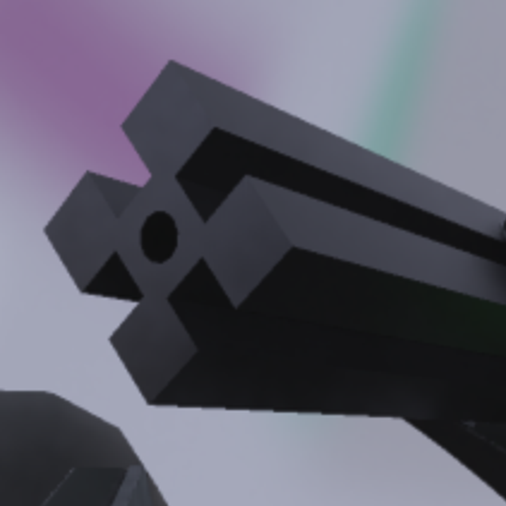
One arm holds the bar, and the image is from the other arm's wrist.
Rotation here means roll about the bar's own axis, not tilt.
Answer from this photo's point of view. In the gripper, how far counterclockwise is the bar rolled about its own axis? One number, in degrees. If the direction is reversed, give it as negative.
-11
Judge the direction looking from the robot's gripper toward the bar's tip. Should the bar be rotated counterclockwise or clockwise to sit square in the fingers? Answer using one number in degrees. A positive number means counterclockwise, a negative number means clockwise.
-11
